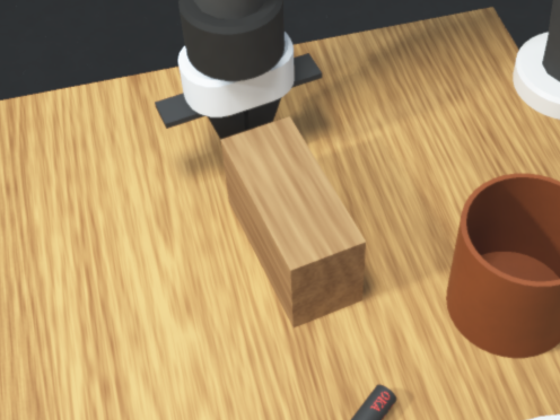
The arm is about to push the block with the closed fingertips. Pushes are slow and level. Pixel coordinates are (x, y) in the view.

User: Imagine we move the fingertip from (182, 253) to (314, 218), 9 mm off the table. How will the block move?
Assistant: It slides, and turns clockwise by about 55° (seen from above).
